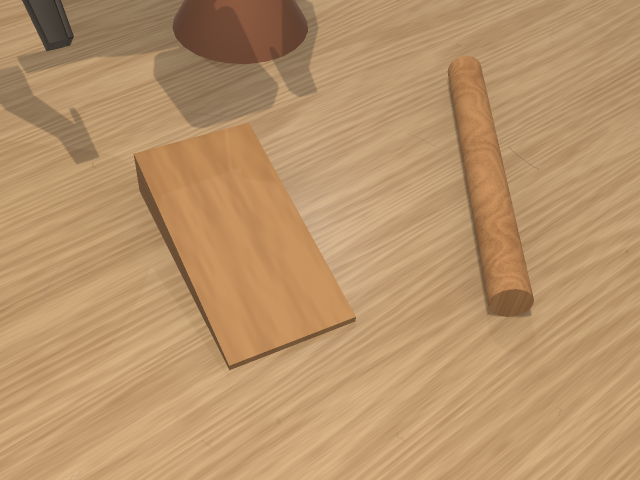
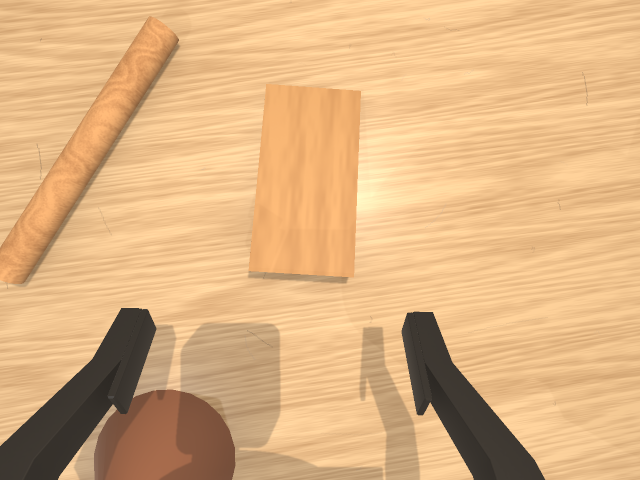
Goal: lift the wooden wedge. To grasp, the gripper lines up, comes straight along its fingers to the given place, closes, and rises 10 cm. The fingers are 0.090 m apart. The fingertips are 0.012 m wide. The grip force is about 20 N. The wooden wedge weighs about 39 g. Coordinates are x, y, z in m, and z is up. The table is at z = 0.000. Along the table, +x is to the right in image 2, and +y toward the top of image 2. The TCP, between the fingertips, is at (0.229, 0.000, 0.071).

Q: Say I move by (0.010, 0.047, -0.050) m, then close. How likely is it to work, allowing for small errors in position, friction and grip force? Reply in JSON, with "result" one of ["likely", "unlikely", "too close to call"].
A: {"result": "too close to call"}
